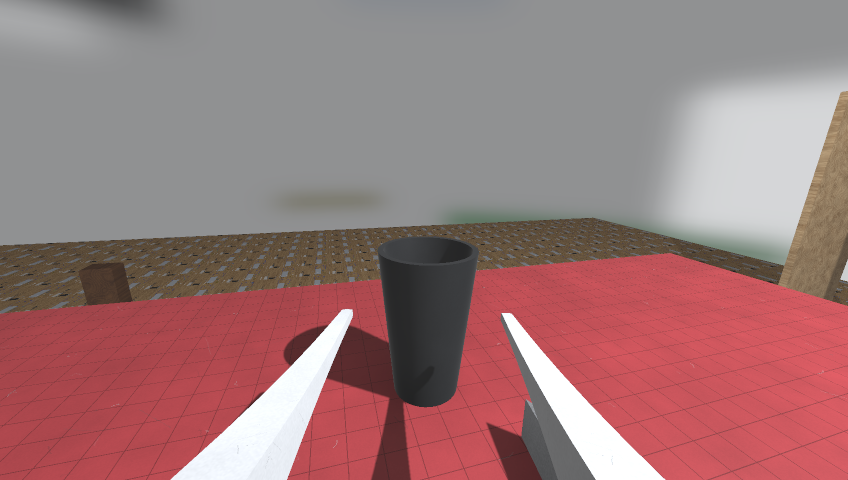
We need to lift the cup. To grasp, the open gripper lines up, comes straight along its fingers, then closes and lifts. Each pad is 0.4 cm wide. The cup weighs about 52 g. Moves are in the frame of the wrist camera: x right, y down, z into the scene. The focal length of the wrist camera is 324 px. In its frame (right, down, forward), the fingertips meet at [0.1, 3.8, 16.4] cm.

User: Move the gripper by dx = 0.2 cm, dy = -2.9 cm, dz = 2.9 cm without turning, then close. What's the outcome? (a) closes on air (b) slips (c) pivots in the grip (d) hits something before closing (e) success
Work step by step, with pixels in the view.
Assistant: Open fingertips: [366, 253] and [492, 255]
Their height above the table: 9.6 cm
Way in: clear.
The fingers overlap it by 2.5 cm from their tips.
Width at the pads: 5.9 cm
Once gripped, the pads press on it about 20° from head-on.
Weight: about 52 g
Center of mass: [426, 321]
The pads can hold that.
Answer: e

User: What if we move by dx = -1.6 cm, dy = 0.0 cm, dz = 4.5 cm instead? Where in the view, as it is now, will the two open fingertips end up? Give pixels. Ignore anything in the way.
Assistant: [342, 296] and [458, 299]

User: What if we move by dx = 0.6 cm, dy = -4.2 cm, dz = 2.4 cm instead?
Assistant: [372, 230] and [500, 233]

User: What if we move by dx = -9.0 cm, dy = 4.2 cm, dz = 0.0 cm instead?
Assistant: [174, 394] and [321, 398]

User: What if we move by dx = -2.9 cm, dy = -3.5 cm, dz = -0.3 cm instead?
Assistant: [292, 244] and [443, 247]

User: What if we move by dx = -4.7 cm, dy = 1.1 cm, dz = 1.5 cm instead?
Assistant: [273, 326] and [409, 329]

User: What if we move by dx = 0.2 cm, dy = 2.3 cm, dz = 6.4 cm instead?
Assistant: [375, 324] and [481, 326]

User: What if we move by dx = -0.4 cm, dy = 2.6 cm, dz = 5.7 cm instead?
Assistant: [364, 331] and [474, 334]

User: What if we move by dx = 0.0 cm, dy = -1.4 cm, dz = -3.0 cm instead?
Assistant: [336, 294] and [518, 298]
